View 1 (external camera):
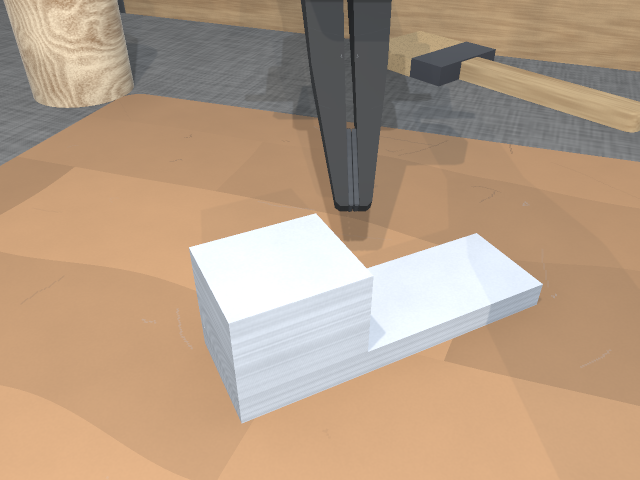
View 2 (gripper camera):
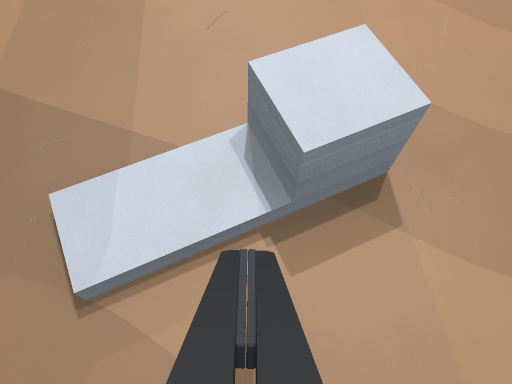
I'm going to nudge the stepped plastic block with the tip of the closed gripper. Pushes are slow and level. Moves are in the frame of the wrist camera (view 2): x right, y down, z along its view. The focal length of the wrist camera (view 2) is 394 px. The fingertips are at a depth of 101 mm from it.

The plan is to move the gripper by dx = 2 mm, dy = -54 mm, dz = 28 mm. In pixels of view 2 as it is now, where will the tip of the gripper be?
(256, 79)

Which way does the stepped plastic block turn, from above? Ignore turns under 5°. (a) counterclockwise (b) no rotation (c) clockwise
c

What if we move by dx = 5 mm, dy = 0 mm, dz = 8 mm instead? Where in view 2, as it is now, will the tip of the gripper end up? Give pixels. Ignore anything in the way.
(267, 254)
